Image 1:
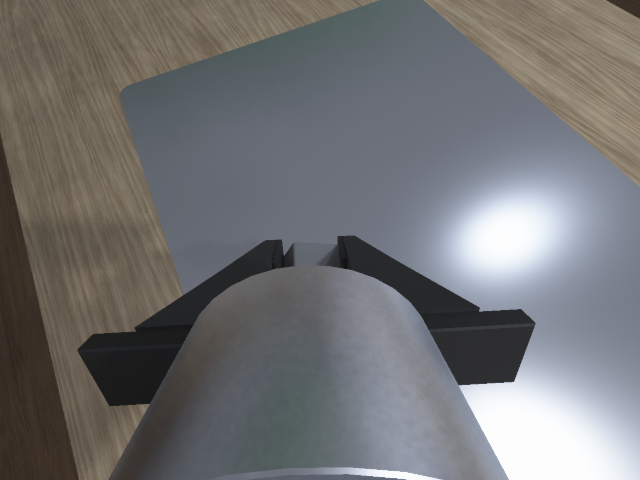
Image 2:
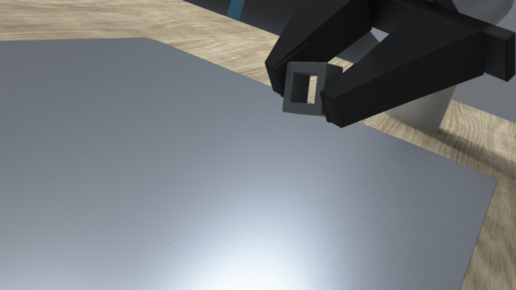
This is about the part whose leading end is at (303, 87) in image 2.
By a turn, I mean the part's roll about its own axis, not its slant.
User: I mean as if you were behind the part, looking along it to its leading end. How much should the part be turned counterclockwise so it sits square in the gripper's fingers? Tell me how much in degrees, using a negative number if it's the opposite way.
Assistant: 19

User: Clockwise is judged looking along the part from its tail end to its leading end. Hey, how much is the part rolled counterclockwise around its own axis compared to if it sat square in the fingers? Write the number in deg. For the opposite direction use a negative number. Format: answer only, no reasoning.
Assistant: -19

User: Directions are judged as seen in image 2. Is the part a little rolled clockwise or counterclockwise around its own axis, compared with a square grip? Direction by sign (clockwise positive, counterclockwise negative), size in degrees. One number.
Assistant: -19
